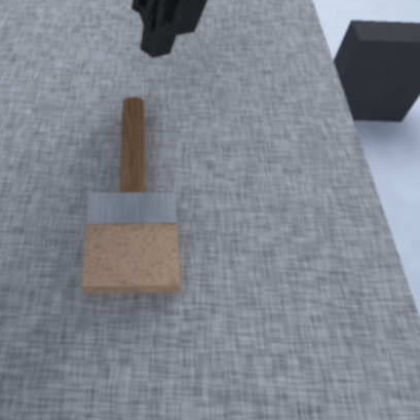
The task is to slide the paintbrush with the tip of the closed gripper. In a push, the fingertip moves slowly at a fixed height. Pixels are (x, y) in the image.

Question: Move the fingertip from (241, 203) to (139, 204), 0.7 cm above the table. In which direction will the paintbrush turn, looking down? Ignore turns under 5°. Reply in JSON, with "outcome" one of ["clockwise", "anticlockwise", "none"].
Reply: {"outcome": "none"}
